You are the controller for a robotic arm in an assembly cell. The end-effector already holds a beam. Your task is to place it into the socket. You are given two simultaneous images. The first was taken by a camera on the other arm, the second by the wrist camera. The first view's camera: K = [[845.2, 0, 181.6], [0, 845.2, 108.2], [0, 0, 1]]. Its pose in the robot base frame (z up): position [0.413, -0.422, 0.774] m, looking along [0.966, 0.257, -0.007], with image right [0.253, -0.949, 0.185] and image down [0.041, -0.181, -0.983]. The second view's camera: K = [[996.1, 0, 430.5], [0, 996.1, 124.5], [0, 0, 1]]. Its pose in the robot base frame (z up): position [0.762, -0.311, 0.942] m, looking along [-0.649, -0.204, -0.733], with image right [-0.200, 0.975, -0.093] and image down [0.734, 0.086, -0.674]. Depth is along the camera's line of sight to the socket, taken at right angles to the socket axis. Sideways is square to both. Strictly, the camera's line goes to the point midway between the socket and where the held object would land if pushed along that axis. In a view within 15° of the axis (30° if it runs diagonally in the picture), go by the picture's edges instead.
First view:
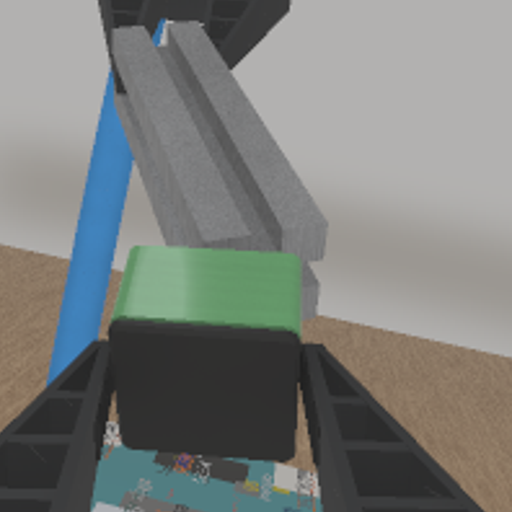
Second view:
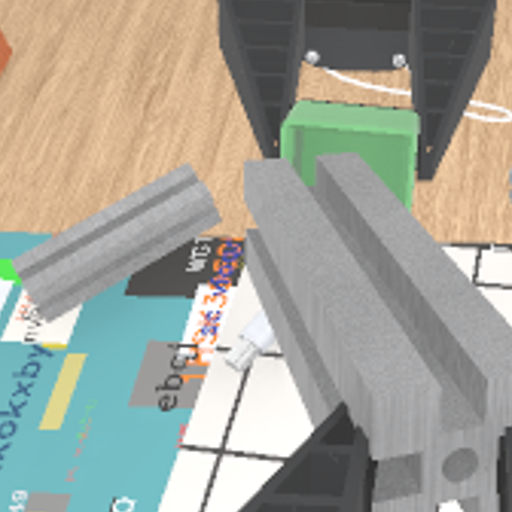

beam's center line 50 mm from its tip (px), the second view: (351, 290)
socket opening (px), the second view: (345, 188)
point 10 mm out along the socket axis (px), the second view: (340, 201)
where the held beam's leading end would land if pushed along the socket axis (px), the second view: (308, 193)
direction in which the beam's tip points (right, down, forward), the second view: [-0.34, -0.28, 0.90]

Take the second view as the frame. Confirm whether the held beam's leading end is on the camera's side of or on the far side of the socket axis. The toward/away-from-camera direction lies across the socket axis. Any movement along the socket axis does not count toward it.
far side

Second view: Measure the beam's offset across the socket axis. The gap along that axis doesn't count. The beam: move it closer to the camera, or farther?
Closer

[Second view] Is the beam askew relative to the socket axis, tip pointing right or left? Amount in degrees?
left, 21°

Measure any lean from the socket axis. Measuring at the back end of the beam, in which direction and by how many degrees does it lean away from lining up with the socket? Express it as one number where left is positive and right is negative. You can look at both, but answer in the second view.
-21°
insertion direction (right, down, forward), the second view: [0.03, -0.27, 0.96]
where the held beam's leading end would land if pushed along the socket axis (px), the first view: (260, 322)
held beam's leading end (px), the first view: (263, 282)
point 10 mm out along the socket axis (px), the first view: (219, 281)
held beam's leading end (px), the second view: (301, 209)
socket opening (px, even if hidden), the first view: (215, 312)
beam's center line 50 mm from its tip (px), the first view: (205, 166)
